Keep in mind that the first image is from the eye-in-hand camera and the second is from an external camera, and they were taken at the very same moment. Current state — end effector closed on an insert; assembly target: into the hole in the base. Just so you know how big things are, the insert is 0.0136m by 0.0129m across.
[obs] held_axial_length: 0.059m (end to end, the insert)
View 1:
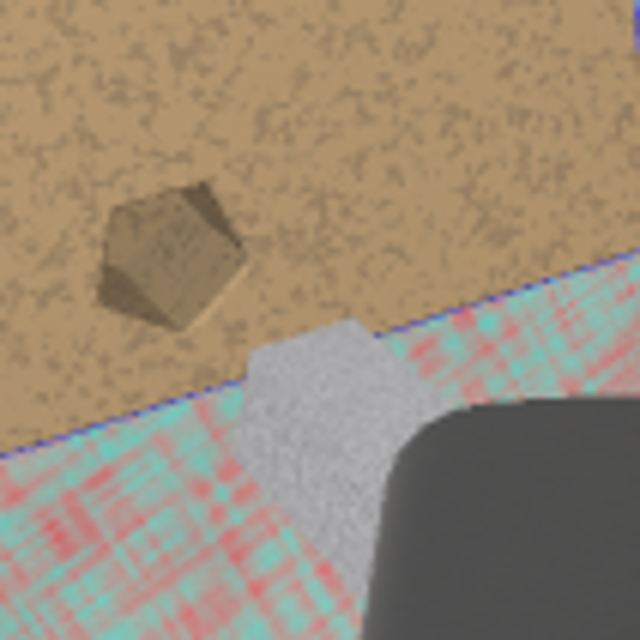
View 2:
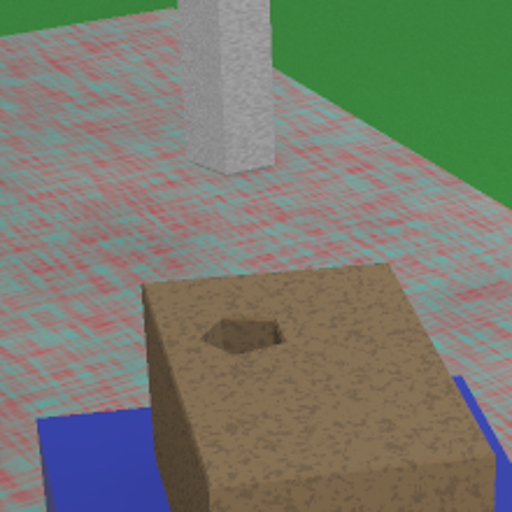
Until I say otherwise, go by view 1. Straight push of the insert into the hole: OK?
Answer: Yes. It's lined up and straight, so push it straight in.
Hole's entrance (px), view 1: [172, 260]
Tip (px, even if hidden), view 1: [307, 397]
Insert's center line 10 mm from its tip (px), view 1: [361, 451]
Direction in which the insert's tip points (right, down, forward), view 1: [-0.50, -0.27, 0.82]
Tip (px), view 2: [233, 161]
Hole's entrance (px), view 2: [242, 333]
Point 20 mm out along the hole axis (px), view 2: [236, 219]
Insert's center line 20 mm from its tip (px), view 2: [227, 36]
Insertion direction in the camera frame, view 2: [-0.06, 0.82, 0.56]
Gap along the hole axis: 29.7 mm
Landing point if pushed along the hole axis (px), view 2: [241, 333]
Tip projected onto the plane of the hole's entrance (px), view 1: [173, 261]
